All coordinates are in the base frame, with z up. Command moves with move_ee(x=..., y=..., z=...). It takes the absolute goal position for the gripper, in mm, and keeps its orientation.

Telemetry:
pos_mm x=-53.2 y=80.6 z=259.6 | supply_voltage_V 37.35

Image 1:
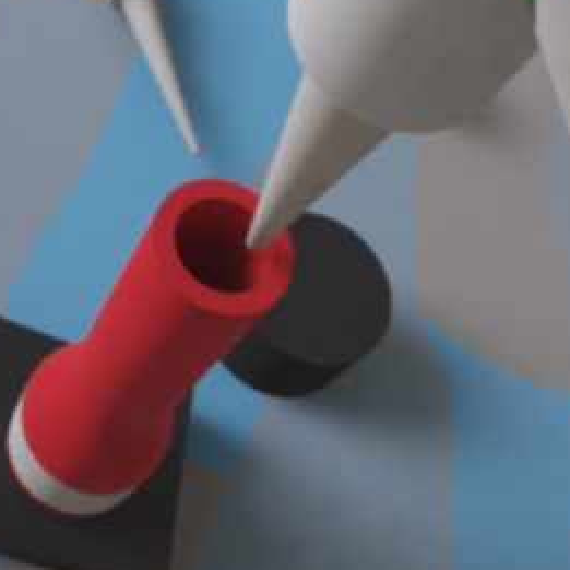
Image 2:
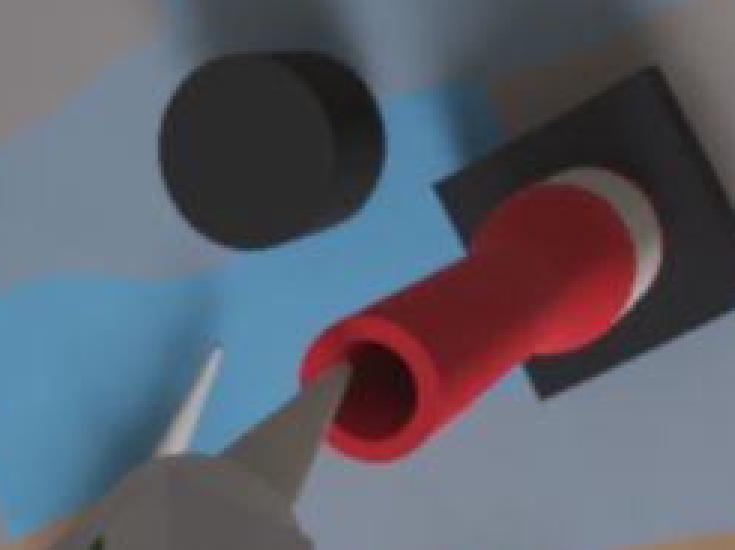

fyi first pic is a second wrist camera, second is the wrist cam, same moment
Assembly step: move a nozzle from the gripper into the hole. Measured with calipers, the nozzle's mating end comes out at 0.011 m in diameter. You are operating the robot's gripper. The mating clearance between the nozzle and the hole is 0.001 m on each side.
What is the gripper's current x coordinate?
-53.2 mm
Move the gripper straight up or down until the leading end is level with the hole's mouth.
move_ee(x=-53.2, y=80.6, z=259.2)
